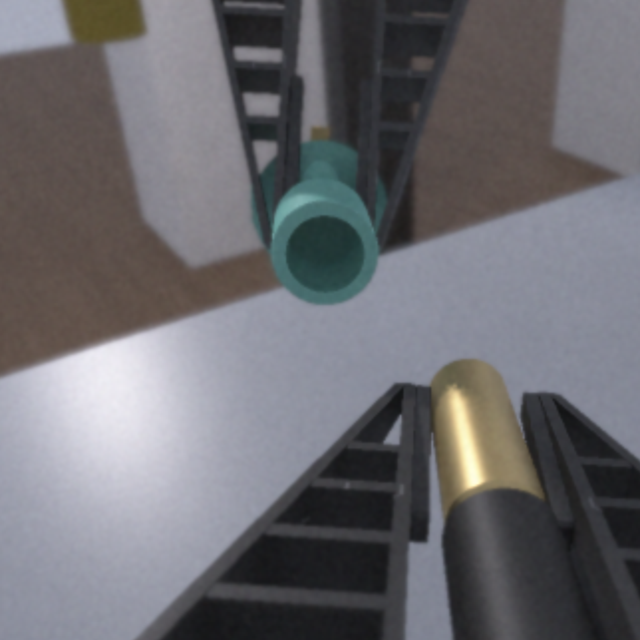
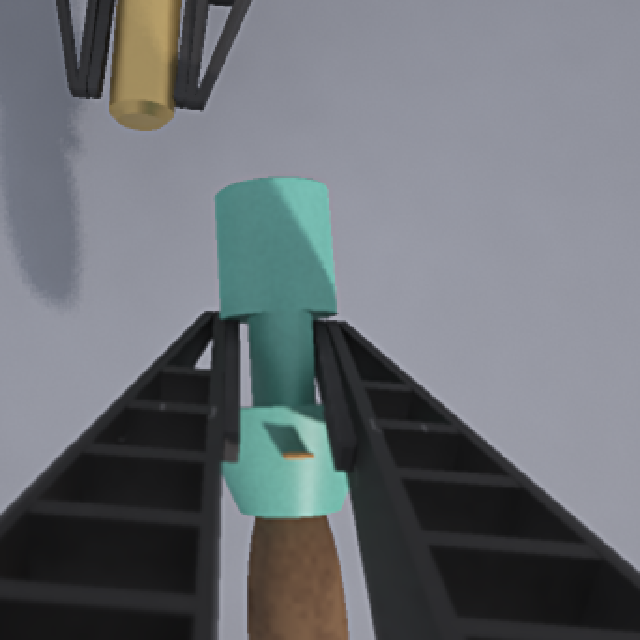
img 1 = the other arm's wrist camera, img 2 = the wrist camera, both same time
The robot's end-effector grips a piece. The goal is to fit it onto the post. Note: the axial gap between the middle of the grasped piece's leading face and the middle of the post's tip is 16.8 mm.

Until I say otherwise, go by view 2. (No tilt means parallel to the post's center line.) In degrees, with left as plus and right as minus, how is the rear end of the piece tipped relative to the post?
-5.6°
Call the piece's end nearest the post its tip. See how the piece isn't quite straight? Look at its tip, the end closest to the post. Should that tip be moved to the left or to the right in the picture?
Right
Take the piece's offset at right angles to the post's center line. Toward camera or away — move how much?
16.4 mm away from the camera.
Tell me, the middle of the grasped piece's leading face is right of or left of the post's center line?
right
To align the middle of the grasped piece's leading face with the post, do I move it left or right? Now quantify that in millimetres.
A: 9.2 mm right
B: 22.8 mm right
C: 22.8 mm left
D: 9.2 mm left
C
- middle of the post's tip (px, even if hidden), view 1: (465, 389)
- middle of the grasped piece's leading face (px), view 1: (325, 254)
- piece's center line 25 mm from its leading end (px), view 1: (321, 219)
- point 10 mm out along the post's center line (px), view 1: (459, 364)
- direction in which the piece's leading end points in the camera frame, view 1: [0.11, 0.42, -0.90]
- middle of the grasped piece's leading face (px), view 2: (270, 193)
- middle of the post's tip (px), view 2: (140, 122)
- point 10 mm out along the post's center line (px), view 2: (137, 174)
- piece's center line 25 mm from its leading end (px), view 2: (280, 351)
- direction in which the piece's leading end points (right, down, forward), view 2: [-0.04, -0.99, 0.16]
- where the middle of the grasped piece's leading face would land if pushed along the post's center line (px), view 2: (274, 92)
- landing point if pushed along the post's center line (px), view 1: (317, 285)
